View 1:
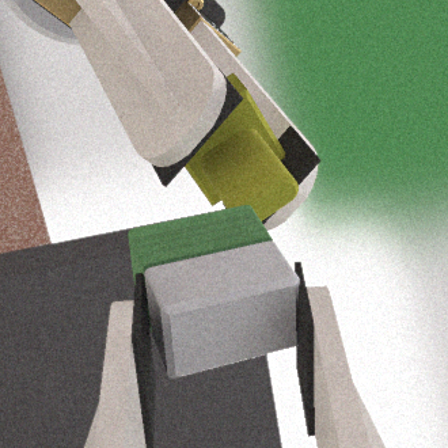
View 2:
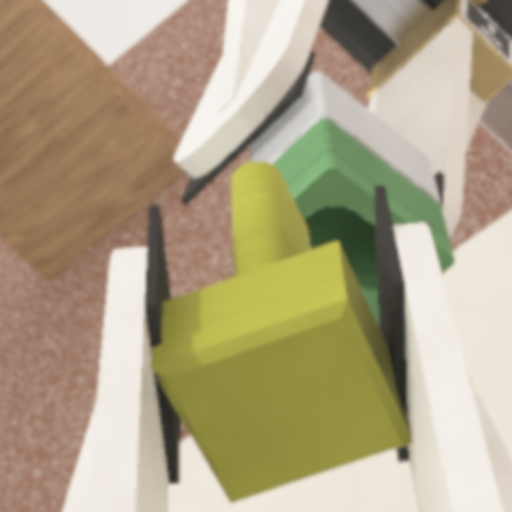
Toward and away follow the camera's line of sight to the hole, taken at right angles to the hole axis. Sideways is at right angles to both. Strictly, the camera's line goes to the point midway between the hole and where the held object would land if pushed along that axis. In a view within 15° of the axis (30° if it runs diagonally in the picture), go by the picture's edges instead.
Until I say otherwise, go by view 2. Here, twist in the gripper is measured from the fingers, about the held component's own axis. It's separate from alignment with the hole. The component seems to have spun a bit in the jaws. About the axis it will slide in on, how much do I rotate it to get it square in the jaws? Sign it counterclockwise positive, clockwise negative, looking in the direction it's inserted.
-18°
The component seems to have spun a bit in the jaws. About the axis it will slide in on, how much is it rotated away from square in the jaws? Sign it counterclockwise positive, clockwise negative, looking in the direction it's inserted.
18°
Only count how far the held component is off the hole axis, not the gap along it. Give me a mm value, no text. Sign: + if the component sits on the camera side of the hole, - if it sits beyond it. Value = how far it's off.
13.4
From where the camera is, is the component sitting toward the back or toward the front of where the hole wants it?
front
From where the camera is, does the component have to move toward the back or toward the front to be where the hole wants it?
back
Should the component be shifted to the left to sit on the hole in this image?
No
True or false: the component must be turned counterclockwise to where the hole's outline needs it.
True
